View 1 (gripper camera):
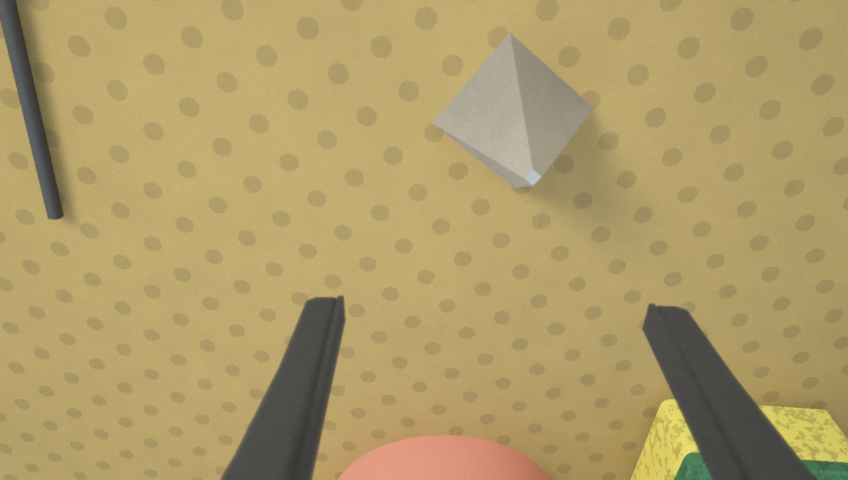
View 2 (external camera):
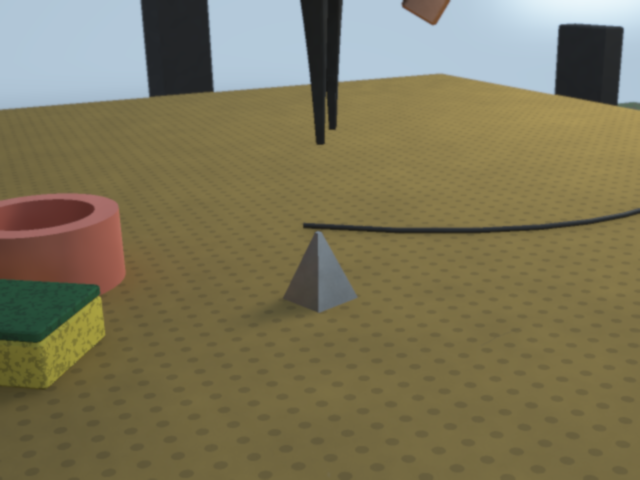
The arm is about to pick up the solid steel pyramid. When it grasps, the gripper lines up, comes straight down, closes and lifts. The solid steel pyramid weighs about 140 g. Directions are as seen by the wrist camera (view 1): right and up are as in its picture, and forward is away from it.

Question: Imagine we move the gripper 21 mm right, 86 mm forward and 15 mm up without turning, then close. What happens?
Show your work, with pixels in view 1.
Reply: Open fingertips: [456, 223] and [606, 227]
Their height above the table: 20 mm
Way in: clear.
Between the pads: nothing. They close 10 mm to the side of it.
Answer: The fingers miss it, and close on air.
